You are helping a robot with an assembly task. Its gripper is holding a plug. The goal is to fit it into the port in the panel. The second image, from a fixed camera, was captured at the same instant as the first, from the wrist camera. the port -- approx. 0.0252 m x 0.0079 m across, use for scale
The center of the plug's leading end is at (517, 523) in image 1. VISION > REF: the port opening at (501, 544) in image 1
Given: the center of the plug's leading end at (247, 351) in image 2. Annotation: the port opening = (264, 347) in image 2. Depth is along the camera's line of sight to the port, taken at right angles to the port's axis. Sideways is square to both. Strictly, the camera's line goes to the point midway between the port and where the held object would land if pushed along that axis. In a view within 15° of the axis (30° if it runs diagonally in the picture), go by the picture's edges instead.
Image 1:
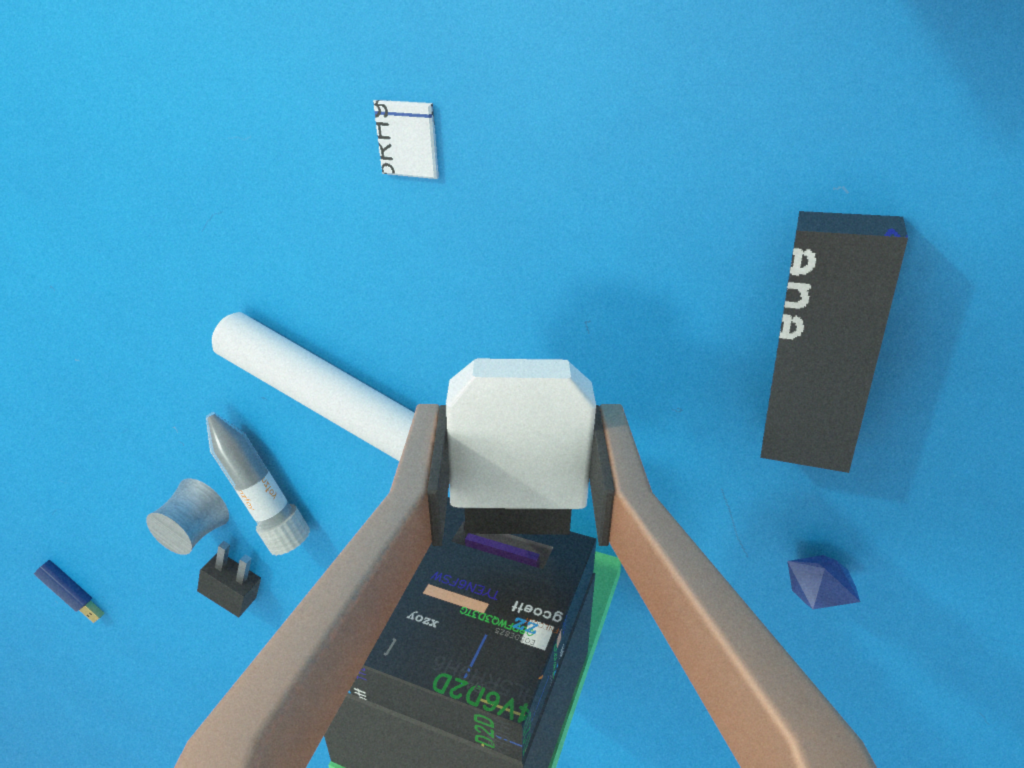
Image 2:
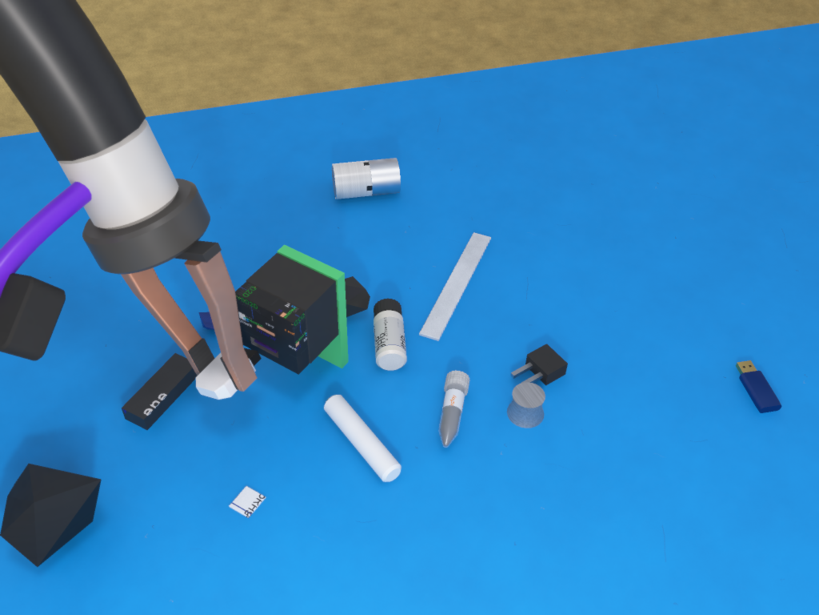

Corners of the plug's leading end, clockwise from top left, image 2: (234, 345), (257, 350), (261, 358), (238, 353)
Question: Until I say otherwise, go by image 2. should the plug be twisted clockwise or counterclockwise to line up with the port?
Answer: clockwise
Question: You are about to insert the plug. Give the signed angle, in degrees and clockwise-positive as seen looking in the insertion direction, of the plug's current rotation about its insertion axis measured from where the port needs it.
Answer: -21.5°
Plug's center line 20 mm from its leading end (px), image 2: (229, 370)
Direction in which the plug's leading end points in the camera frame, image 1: [-0.02, 0.86, 0.52]
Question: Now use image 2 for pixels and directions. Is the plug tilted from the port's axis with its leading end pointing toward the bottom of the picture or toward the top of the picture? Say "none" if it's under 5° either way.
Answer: none
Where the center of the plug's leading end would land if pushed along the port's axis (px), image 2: (258, 341)
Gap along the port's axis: 12 mm
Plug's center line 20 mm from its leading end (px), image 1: (519, 457)
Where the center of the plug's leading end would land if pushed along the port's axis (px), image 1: (517, 557)
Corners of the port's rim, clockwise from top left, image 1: (463, 521), (553, 547), (543, 569), (450, 541)
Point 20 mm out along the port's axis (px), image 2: (246, 364)
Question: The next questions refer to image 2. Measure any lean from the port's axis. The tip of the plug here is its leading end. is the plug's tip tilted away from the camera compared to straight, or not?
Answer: no
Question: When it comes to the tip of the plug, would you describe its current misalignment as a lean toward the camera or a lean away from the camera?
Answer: Toward
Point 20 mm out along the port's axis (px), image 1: (501, 485)
